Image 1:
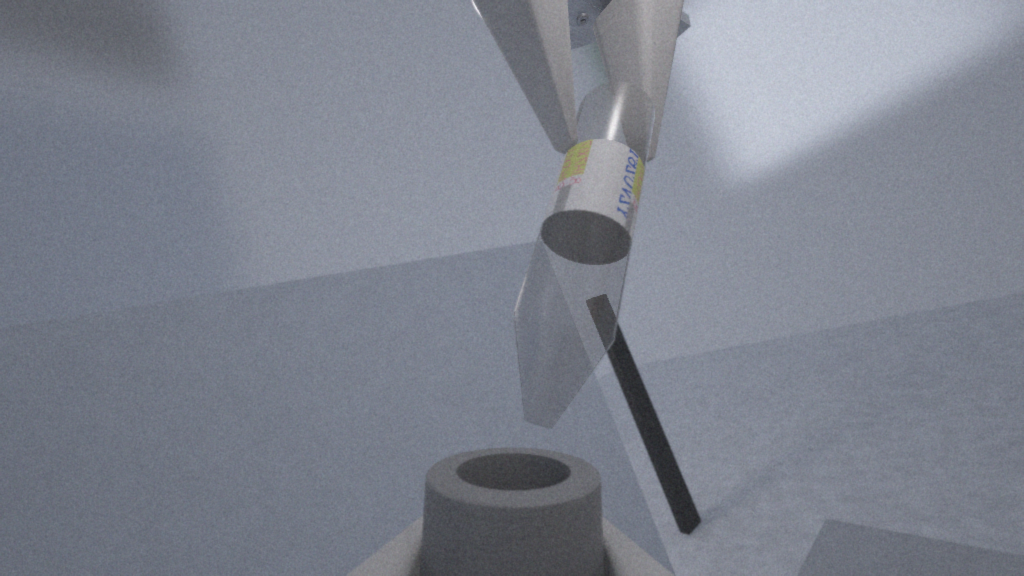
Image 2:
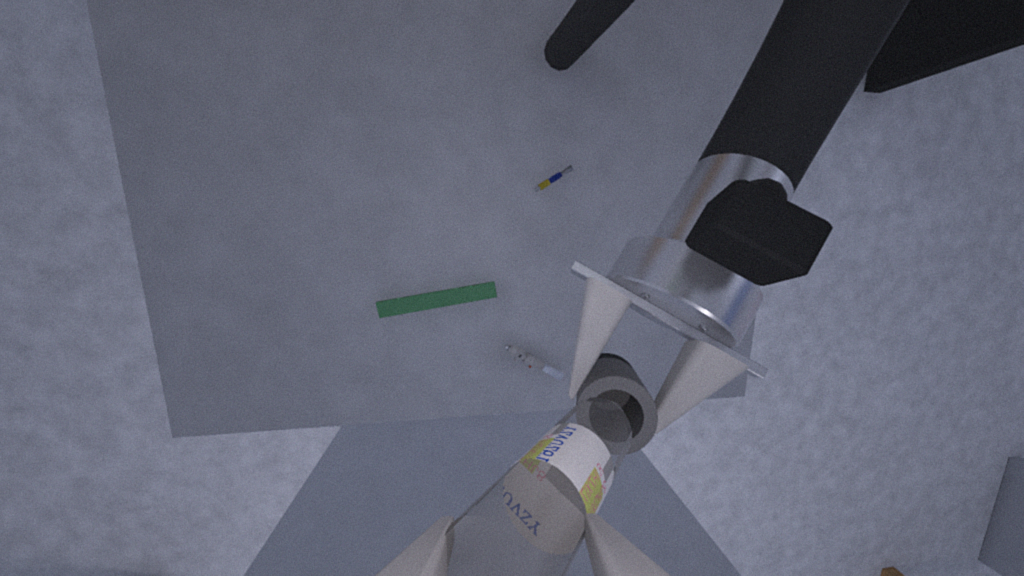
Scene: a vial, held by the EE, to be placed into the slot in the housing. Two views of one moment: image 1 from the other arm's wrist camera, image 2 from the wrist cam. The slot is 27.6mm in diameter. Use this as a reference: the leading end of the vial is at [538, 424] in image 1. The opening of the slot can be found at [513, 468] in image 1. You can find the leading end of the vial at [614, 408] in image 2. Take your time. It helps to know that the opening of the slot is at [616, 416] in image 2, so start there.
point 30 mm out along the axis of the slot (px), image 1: [515, 343]
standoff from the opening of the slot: 11 mm
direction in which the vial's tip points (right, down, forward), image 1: [-0.28, 0.88, -0.39]
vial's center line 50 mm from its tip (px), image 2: [577, 457]
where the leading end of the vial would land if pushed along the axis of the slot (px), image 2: [612, 401]
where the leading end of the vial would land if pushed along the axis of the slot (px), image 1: [538, 477]
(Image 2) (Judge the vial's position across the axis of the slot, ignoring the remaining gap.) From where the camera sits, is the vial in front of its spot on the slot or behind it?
in front
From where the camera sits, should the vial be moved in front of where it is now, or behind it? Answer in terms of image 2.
behind
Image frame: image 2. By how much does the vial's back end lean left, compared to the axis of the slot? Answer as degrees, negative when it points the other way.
19.8
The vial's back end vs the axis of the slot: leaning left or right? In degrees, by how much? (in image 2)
left, 19.8°
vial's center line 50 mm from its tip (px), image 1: [582, 247]
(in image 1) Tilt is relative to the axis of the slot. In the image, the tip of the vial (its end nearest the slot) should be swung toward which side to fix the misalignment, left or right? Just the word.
right
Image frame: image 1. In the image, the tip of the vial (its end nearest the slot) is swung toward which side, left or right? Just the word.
left
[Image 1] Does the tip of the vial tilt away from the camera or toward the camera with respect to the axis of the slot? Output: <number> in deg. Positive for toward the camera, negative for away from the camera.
13.0
